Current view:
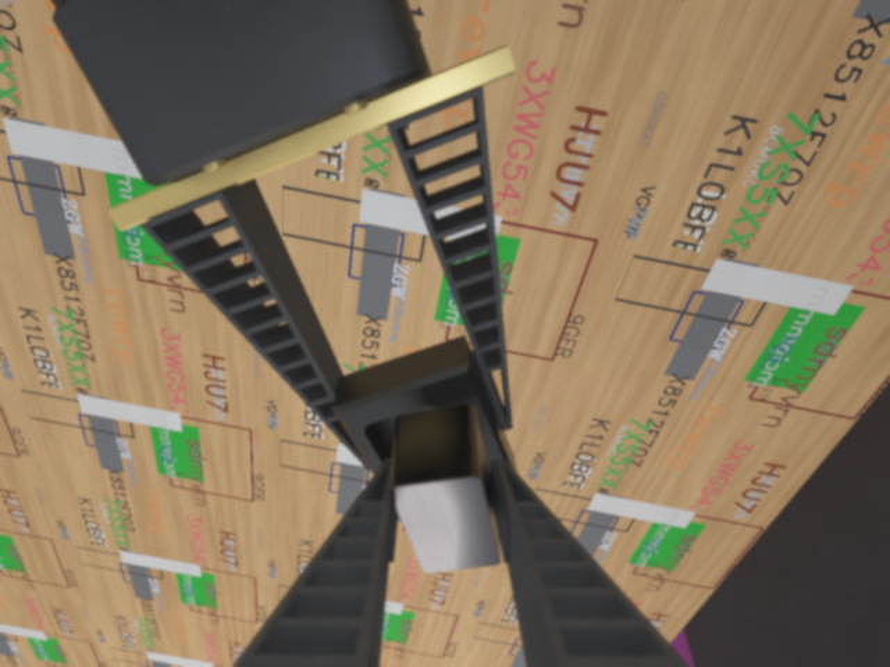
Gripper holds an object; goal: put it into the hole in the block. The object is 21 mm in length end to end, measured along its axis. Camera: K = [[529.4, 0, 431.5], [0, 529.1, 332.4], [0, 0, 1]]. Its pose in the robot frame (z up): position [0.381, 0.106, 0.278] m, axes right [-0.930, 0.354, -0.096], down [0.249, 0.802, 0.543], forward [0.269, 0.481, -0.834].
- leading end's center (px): (447, 455)
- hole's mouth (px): (421, 461)
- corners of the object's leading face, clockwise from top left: (393, 414), (473, 402), (493, 491), (424, 500)
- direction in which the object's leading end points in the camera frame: [0.00, -0.60, 0.80]
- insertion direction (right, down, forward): [-0.03, -0.51, 0.86]
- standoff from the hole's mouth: 13.4 mm
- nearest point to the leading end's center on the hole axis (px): (422, 497)
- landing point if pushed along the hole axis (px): (444, 421)
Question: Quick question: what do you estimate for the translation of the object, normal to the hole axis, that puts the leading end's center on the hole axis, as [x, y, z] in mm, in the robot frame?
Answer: [11.3, 11.6, 1.4]
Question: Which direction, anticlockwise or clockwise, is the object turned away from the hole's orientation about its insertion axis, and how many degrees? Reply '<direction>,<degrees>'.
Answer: clockwise,8.9
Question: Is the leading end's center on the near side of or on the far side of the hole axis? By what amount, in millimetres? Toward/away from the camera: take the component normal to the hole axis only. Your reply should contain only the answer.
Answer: near side, 14.7 mm
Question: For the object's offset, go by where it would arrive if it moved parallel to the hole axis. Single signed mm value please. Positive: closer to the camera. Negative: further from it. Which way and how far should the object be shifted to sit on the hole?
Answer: -14.7
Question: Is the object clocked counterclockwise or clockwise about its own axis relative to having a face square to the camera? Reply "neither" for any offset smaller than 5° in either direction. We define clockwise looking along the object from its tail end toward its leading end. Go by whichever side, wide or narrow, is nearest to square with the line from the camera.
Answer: counterclockwise
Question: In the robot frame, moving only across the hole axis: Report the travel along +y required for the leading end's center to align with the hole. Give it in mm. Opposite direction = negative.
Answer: 11.6
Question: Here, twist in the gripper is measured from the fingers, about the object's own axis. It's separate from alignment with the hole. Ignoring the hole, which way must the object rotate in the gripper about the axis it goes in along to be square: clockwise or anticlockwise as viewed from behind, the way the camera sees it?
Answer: clockwise
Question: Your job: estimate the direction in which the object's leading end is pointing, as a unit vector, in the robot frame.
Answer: [0.07, -0.10, -0.99]
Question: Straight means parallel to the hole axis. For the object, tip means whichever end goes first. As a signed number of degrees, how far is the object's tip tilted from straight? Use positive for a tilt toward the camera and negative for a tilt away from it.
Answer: +6.2°
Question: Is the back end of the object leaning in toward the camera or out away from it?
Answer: away
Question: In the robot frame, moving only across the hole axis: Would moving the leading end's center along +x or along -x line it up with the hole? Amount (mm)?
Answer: +x, 11.3 mm
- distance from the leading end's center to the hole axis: 16.2 mm
